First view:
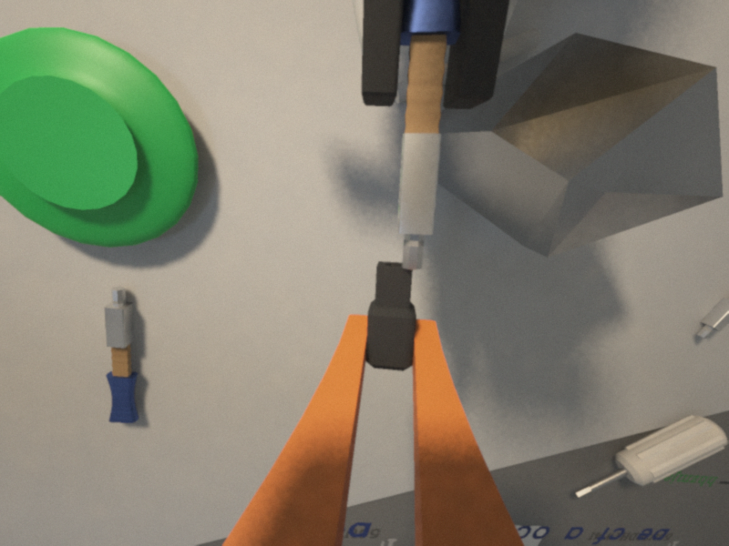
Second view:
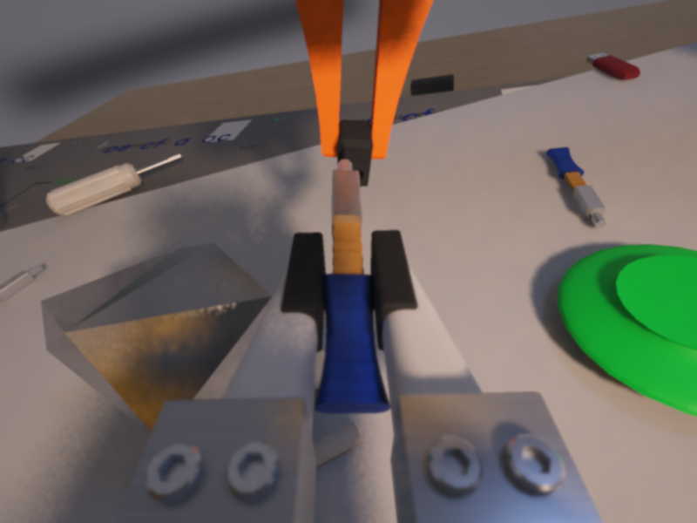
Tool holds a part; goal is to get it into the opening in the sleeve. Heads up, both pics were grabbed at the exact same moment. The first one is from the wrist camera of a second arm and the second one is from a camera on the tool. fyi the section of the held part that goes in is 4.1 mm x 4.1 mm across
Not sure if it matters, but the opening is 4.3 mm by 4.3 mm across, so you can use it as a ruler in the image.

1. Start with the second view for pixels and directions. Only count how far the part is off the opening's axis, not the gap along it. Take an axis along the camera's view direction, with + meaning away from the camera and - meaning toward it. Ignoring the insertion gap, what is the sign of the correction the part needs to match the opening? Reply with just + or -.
+
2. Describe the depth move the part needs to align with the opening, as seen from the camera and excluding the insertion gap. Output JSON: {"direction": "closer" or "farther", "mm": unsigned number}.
{"direction": "farther", "mm": 3.9}
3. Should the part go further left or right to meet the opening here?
right
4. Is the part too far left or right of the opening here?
left
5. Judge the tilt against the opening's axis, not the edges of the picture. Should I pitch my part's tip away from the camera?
No.
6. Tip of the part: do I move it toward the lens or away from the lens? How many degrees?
Toward the lens, 2°
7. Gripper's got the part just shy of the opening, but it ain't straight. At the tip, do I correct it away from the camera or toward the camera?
Toward
